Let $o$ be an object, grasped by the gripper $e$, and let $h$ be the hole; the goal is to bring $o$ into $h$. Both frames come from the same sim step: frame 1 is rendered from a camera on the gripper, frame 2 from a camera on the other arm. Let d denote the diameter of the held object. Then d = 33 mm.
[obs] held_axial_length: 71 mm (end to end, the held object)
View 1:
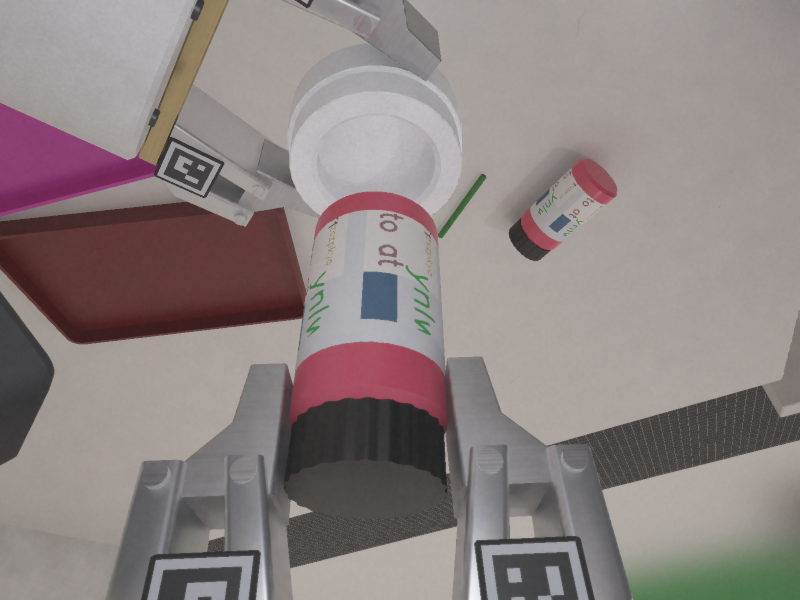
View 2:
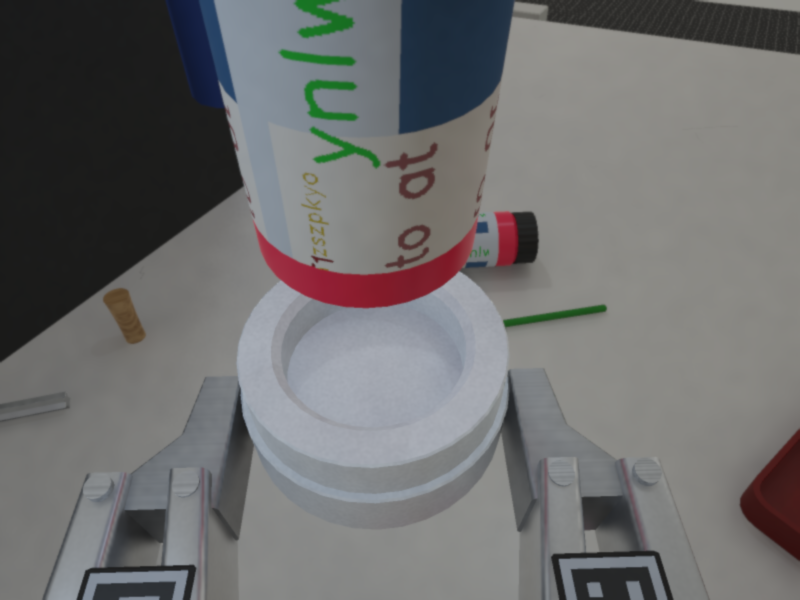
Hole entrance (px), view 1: (376, 170)
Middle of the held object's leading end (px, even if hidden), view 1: (376, 233)
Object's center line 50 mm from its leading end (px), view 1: (369, 396)
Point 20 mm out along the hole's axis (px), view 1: (377, 216)
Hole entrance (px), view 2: (373, 339)
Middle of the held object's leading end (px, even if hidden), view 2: (367, 234)
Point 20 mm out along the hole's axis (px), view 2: (368, 265)
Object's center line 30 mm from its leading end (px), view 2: (361, 43)
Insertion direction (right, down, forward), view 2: [0.00, 0.67, 0.74]
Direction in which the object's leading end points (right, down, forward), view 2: [-0.02, 0.64, 0.77]
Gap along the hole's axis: 27 mm
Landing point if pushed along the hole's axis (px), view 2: (374, 340)
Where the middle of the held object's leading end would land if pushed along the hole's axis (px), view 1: (375, 170)
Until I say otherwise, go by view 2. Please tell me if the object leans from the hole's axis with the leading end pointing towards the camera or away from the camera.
Away
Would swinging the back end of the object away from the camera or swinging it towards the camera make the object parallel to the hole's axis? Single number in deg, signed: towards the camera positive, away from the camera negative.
-2
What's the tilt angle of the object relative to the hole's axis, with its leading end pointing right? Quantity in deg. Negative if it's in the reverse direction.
-1
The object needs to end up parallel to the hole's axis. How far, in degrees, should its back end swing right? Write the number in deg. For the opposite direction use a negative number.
-1
